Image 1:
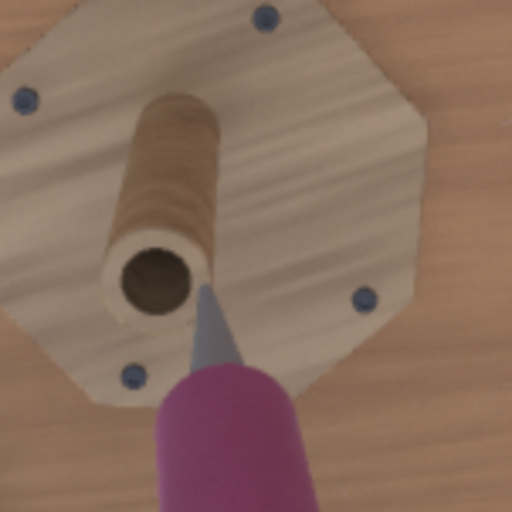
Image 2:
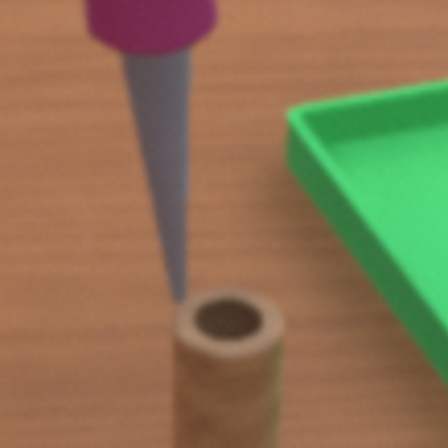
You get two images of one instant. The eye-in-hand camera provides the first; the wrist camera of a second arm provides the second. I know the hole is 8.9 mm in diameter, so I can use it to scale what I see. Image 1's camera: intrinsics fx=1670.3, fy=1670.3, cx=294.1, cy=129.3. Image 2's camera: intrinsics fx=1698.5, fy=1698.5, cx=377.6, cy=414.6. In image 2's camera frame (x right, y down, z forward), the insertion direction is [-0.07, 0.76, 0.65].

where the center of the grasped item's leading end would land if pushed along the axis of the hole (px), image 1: [206, 281]
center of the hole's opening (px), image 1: [156, 281]
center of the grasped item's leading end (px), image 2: [179, 299]
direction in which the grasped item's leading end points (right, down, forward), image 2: [0.01, 0.78, 0.63]
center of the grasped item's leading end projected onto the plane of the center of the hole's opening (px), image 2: [179, 318]
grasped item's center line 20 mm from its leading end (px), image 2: [165, 158]
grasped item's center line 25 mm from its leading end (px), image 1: [218, 377]
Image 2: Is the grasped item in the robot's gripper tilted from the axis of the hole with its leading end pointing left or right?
right
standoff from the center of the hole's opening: 3.0 mm
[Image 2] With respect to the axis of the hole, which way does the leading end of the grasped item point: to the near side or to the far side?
near side
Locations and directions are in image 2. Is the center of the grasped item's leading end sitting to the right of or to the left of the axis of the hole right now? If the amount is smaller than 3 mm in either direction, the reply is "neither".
left
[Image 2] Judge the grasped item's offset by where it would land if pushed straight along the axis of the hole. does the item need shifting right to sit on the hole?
yes
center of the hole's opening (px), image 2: [228, 319]
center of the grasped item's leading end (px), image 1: [205, 289]
